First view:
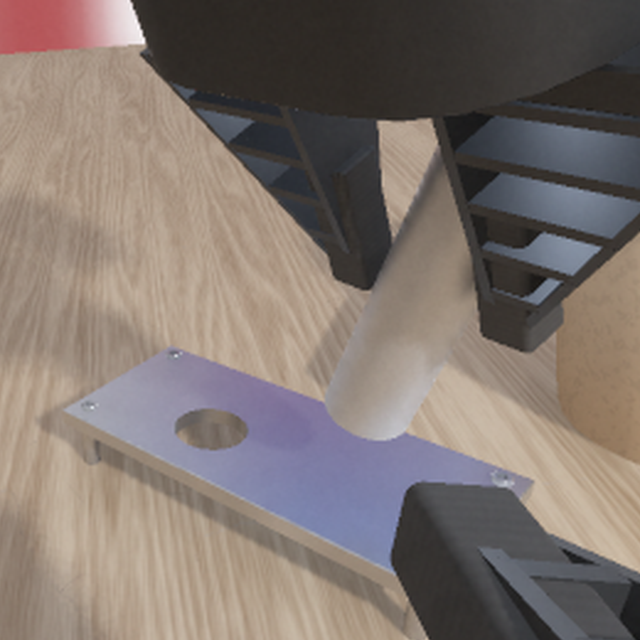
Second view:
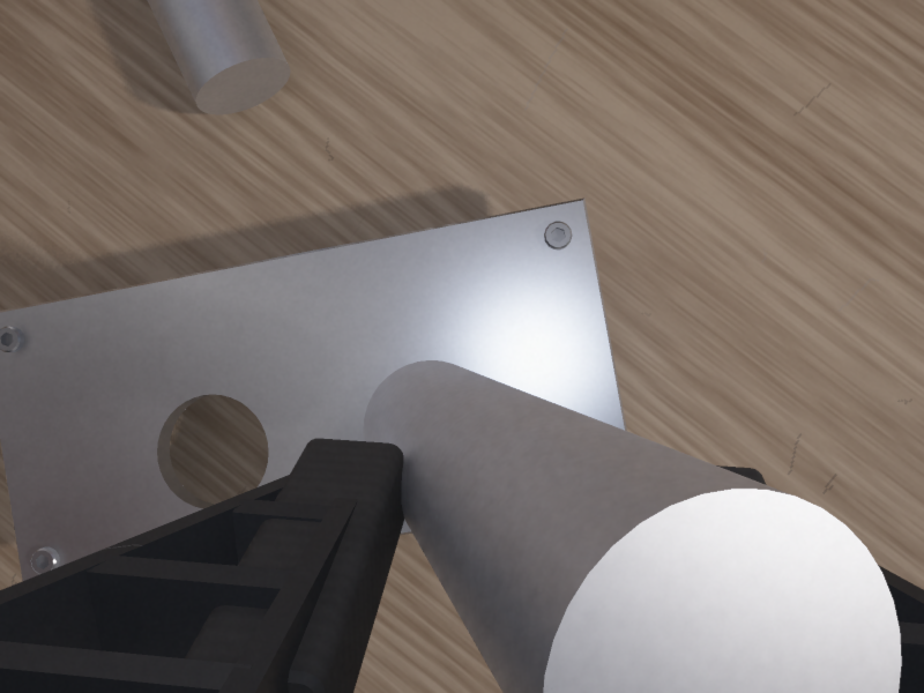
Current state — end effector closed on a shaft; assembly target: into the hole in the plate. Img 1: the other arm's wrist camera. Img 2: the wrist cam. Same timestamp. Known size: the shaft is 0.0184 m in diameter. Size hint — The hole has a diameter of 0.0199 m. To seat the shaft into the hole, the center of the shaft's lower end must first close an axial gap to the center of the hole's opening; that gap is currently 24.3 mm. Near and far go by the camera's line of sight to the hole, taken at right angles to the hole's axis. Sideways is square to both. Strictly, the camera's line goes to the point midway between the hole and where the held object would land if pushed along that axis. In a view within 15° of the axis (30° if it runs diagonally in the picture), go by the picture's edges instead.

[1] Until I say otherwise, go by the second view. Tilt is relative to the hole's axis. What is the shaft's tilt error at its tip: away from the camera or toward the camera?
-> The tip is off by 16° away from the camera.
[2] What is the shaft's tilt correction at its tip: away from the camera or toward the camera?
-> The tip needs 16° toward the camera.
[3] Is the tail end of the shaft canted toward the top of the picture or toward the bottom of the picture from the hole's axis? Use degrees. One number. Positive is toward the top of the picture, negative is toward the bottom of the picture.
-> -10
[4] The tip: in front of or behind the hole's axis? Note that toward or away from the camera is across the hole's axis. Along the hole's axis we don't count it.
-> in front
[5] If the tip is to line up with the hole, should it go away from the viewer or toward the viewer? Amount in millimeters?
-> away, 40.8 mm
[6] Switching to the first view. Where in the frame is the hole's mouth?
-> (210, 428)
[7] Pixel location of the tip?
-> (366, 407)
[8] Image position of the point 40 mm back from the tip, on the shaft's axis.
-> (437, 270)
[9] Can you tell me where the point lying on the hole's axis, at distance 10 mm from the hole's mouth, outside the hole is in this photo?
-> (211, 397)
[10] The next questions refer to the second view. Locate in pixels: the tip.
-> (430, 427)
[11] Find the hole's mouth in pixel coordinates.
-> (212, 452)
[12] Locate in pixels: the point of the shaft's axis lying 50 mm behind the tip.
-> (554, 533)
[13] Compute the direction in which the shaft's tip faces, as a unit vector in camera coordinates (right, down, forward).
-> [-0.23, -0.06, 0.97]
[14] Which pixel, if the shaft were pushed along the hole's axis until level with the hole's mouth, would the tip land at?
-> (449, 414)
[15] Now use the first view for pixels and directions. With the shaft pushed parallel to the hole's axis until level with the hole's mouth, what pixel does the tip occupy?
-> (354, 493)
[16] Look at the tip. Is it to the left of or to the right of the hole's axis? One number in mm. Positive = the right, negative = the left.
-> 36.0
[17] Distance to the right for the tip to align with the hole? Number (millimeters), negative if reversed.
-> -36.0
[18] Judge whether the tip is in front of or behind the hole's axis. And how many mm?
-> in front, 20.8 mm
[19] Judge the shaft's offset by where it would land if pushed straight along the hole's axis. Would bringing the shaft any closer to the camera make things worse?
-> Yes
